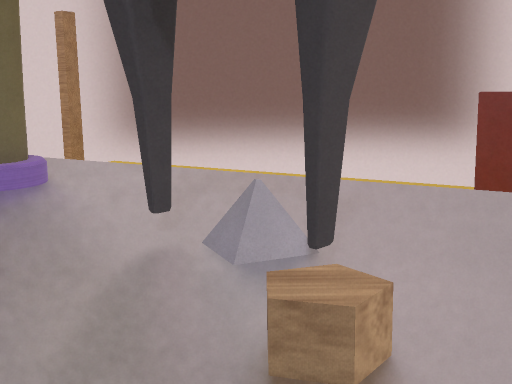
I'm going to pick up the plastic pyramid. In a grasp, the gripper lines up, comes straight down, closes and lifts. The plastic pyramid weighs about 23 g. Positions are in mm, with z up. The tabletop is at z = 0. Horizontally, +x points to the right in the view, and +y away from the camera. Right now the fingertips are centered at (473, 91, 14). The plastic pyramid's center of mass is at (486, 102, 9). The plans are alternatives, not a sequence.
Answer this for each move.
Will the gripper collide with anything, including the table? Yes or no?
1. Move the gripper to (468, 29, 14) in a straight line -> Yes
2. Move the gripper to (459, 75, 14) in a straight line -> No
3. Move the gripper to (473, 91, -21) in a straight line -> Yes
